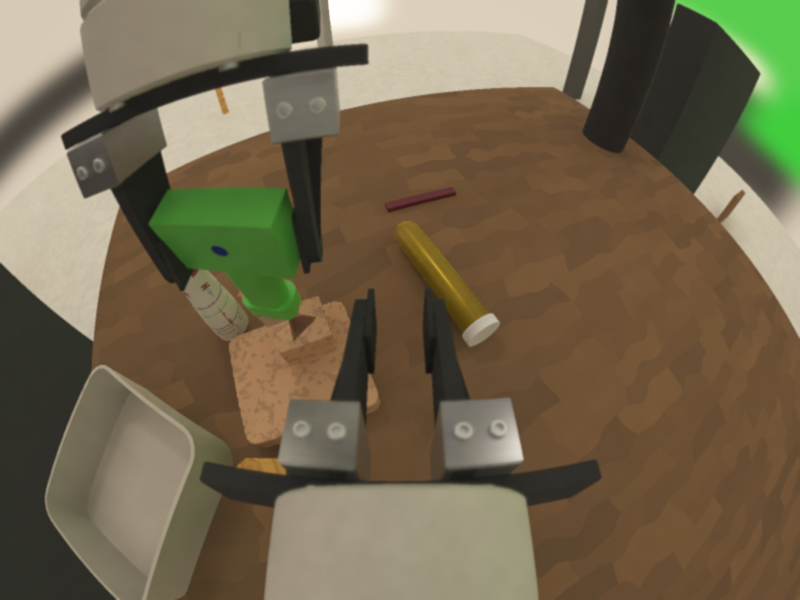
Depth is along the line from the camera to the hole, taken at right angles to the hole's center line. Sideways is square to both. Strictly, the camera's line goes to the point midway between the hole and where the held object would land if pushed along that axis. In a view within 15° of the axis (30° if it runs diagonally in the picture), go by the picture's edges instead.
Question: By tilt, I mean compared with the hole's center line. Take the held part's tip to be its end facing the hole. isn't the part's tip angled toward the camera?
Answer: no
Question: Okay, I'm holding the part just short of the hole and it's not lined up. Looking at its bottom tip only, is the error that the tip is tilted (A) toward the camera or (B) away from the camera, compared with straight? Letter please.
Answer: B
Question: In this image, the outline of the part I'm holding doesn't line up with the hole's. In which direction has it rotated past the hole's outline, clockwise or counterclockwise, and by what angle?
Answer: Clockwise, 28.3°.
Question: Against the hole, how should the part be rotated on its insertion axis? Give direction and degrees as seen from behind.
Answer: Anticlockwise 28.3°
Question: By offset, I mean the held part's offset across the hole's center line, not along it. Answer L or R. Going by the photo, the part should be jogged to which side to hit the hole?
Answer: R
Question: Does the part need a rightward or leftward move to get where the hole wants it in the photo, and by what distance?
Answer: Rightward, 5.3 mm
